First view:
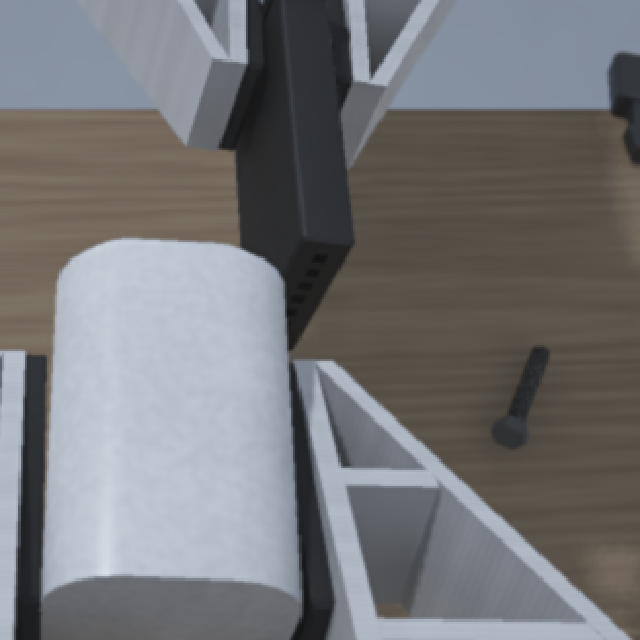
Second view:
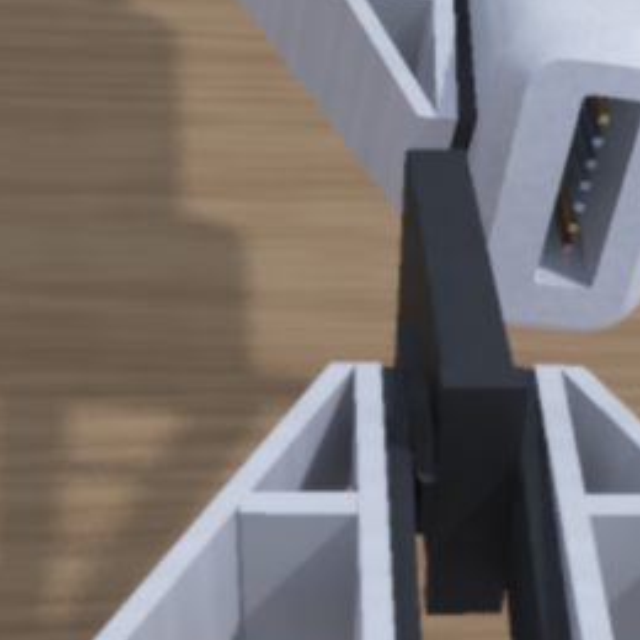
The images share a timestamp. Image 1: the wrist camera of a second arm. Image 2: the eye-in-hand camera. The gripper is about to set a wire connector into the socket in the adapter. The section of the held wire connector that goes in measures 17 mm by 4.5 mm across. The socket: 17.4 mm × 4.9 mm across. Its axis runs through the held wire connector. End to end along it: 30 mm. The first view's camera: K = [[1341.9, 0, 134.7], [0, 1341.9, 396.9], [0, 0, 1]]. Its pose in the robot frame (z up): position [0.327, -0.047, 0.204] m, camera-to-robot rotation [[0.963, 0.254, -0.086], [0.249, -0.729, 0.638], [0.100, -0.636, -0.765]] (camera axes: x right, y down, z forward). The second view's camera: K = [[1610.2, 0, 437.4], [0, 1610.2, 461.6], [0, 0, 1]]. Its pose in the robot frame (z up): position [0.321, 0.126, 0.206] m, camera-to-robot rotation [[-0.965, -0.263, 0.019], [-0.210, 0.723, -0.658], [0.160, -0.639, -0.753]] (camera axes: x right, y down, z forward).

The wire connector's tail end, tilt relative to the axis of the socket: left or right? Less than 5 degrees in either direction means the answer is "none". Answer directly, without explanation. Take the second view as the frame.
none
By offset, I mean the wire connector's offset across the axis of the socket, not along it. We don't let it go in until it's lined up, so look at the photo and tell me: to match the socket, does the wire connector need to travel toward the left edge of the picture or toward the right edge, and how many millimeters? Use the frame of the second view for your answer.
Toward the right edge, 12.6 mm
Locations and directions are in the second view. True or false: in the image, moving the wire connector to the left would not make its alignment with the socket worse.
False
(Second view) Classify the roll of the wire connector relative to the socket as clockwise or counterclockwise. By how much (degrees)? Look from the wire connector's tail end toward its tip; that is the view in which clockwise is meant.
Counterclockwise, 6.9 degrees
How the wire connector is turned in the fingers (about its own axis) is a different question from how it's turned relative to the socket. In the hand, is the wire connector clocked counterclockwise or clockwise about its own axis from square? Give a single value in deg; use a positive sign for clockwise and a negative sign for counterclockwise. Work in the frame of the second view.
-0.1
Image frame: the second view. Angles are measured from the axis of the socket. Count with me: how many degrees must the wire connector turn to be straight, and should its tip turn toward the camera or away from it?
1.6 degrees, toward the camera.
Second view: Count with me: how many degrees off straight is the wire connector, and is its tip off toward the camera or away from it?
1.6 degrees, away from the camera.
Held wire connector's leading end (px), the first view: [297, 299]
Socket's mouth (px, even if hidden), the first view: [152, 328]
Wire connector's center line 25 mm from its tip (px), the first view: [278, 75]
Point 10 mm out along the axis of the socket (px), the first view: [153, 230]
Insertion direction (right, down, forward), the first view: [-0.01, 0.85, -0.52]
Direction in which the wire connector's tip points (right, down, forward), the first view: [0.01, 0.87, -0.49]
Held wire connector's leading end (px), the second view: [429, 247]
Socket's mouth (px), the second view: [587, 196]
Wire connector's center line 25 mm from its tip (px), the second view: [466, 458]
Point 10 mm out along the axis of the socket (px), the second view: [605, 270]
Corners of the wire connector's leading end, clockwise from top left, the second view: [404, 146], [466, 147], [452, 339], [395, 340]
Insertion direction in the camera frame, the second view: [-0.06, -0.67, 0.74]
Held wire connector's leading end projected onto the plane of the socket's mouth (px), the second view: [425, 206]
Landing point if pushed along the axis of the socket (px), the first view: [301, 355]
